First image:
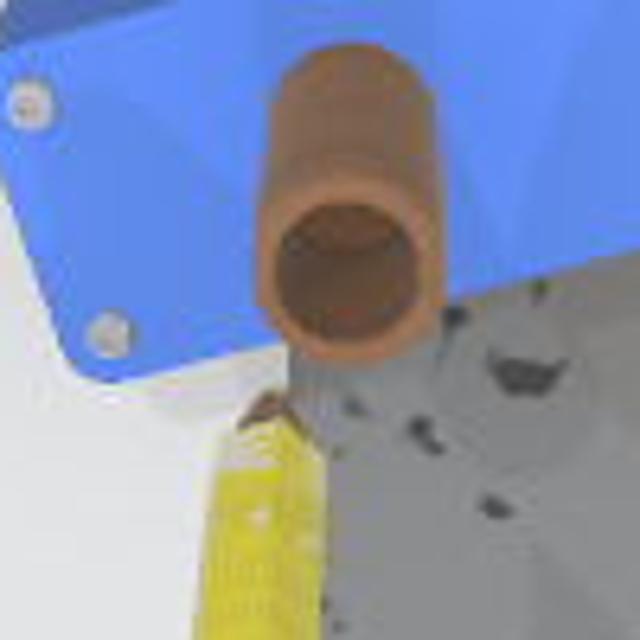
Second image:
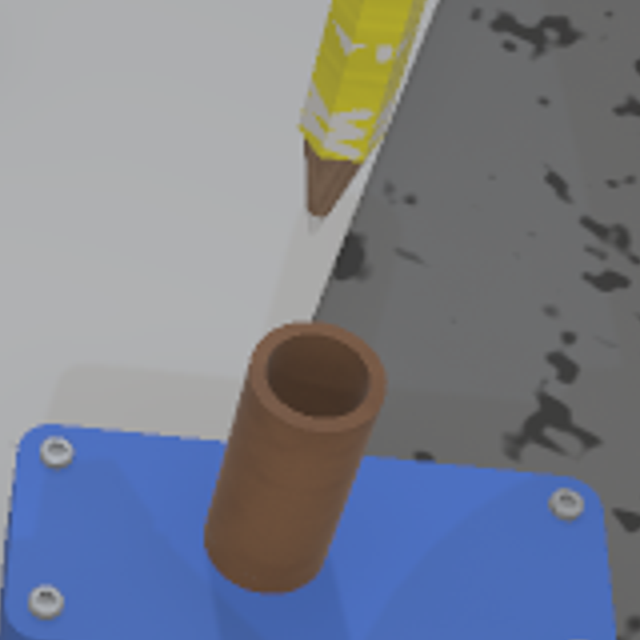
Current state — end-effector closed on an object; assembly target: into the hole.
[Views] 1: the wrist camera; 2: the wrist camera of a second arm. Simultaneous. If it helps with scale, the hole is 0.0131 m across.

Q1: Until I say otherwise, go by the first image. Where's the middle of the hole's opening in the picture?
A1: (346,273)
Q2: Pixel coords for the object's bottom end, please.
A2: (273,386)
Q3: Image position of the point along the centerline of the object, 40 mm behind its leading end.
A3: (255,620)
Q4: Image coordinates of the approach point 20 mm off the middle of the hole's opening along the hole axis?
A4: (344,363)
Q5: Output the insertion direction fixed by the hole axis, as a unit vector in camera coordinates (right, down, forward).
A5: [0.00, -0.59, 0.81]
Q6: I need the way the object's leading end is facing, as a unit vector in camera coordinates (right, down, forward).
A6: [0.00, -0.59, 0.81]
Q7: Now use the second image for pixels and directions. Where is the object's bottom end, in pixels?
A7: (312,231)
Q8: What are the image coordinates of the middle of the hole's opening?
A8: (318,375)
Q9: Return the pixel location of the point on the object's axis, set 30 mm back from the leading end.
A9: (367,41)
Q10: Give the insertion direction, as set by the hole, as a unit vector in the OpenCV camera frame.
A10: [-0.06, 0.57, 0.82]
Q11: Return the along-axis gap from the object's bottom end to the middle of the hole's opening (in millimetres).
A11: 24.6 mm
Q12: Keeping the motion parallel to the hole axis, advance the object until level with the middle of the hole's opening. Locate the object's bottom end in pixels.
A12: (274,361)
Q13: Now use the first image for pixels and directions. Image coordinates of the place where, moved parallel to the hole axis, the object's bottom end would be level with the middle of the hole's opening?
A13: (282,273)
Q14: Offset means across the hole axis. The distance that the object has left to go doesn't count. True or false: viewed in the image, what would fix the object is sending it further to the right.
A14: True
